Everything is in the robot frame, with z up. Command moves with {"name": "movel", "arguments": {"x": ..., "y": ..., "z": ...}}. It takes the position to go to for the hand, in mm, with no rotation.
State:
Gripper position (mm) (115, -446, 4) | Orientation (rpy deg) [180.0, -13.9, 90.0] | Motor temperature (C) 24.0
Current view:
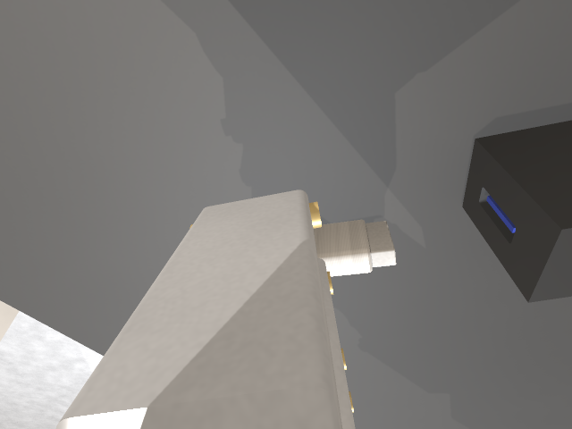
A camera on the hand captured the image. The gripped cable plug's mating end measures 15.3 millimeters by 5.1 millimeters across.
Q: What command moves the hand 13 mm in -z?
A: {"name": "movel", "arguments": {"x": 115, "y": -446, "z": -9}}
